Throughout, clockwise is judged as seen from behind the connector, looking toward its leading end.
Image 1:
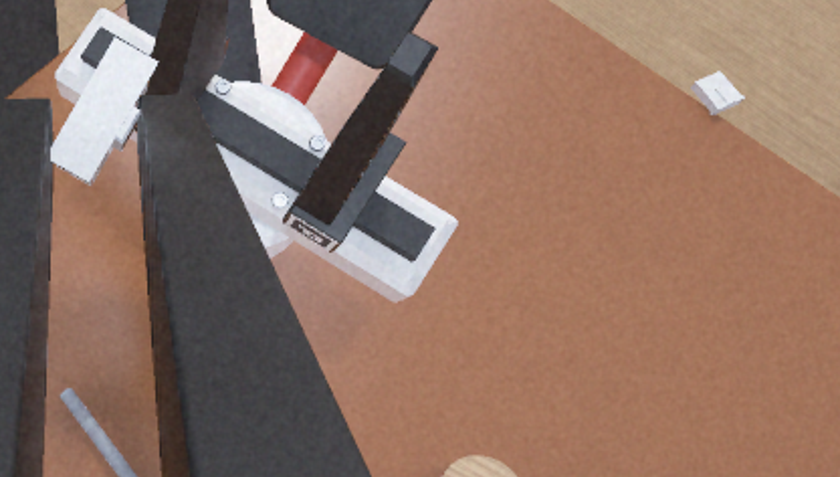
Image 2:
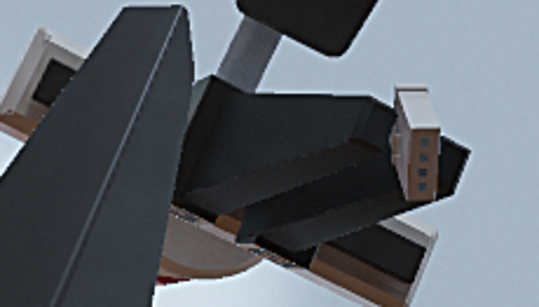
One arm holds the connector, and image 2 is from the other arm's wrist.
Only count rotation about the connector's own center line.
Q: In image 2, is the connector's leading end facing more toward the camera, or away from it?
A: toward
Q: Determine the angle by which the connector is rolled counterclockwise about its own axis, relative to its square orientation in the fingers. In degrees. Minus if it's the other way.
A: -31
